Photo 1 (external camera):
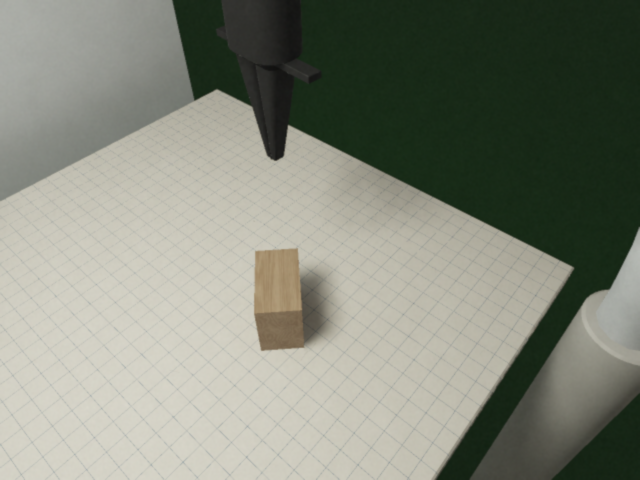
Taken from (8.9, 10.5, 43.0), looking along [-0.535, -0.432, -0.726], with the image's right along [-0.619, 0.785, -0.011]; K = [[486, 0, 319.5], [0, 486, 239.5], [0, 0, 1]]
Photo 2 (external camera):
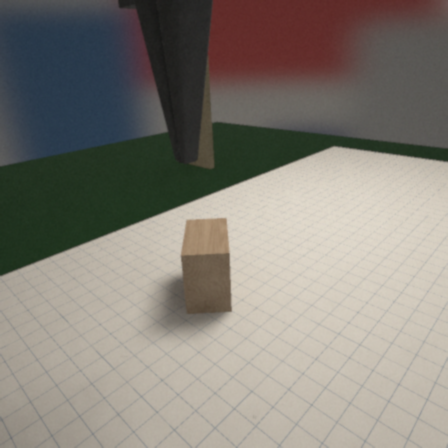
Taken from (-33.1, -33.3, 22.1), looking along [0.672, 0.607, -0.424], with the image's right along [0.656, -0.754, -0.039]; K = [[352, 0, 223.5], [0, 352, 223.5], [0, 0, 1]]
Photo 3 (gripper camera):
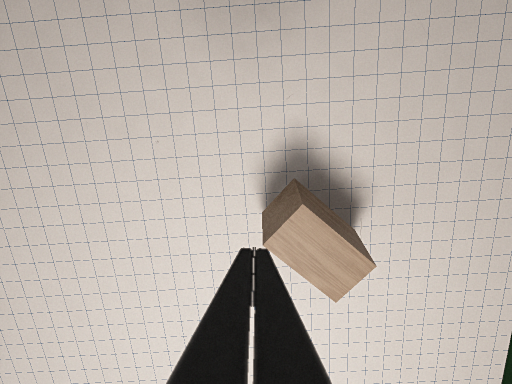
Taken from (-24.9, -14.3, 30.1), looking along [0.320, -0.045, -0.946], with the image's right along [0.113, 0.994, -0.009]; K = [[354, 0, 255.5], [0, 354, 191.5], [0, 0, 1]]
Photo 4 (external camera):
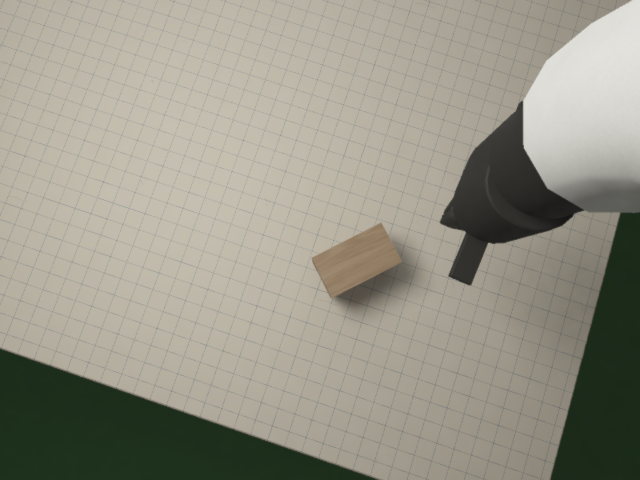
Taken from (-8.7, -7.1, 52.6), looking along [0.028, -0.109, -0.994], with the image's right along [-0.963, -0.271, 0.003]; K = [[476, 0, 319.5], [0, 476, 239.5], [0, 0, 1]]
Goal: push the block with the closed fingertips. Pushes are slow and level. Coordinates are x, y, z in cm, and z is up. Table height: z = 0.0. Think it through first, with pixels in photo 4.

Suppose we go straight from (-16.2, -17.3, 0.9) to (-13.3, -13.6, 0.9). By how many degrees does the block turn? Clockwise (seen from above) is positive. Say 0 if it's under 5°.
Center of mass: (354, 262)
Path: (409, 222) to (374, 247)
The line of the push goes through the center of mass.
That leaves almost no lever to turn it.
Answer: 0
